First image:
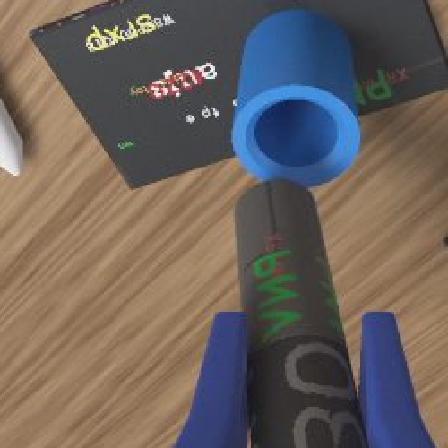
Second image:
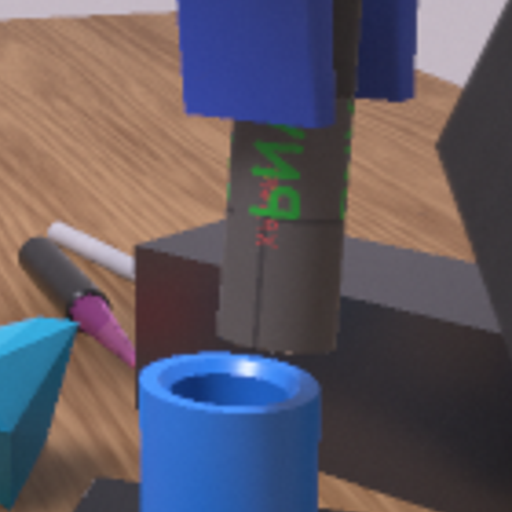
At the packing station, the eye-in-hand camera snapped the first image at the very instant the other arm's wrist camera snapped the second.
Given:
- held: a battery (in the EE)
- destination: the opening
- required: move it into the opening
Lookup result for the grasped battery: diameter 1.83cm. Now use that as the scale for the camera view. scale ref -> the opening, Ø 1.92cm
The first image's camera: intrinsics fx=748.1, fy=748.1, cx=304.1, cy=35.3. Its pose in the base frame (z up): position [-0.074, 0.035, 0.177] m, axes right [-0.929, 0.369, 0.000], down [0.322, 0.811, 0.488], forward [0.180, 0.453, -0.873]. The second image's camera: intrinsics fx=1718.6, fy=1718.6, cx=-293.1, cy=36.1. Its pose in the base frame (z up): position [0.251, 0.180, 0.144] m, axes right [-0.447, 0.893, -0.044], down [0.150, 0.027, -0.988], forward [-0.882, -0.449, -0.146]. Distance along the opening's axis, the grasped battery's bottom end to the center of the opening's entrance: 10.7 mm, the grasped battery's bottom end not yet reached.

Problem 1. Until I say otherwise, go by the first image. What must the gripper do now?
Swing the battery's tail end 8 deg to the left, pivoting on its tip. Shift the battery 4 mm to the right and 12 mm toward the viewer. Then guide it straight in.
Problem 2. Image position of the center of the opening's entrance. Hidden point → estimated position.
(296, 139)
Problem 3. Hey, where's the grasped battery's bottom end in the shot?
(275, 210)
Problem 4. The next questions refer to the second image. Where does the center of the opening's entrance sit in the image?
(228, 381)
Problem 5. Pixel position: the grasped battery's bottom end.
(275, 341)
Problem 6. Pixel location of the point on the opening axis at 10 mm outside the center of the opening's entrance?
(228, 324)
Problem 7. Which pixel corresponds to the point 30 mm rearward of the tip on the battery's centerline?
(289, 156)
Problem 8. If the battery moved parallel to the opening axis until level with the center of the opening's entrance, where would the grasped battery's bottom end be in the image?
(275, 405)
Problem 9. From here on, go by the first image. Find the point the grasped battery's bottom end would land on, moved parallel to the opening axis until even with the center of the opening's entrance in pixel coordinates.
(276, 178)
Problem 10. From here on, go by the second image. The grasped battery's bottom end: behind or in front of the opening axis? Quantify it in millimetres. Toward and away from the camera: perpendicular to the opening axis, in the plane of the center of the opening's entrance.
In front, 10 mm
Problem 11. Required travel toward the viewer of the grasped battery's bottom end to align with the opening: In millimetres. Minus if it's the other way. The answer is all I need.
-10
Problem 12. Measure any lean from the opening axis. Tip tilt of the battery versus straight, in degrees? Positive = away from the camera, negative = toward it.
-7°
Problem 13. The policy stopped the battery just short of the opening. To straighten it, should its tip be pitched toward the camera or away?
Its tip should be pitched away from the camera.
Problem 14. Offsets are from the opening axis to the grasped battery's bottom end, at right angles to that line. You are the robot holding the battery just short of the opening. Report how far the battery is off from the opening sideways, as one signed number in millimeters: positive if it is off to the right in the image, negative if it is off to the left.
+7 mm
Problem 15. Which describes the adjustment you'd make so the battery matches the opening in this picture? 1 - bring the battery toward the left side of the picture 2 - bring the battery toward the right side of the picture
1
